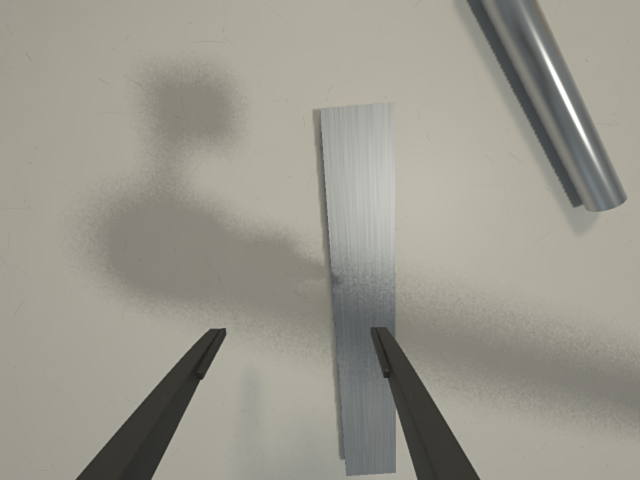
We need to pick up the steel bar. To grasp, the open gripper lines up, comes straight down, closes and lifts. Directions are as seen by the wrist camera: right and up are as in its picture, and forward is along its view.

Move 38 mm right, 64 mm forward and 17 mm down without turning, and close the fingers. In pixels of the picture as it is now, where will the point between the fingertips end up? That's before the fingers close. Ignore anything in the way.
(358, 324)

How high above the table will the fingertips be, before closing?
7 mm

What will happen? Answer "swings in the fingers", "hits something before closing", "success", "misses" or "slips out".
success

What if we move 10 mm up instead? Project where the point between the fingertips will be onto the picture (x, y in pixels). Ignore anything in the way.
(298, 309)

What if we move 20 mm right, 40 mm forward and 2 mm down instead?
(335, 313)
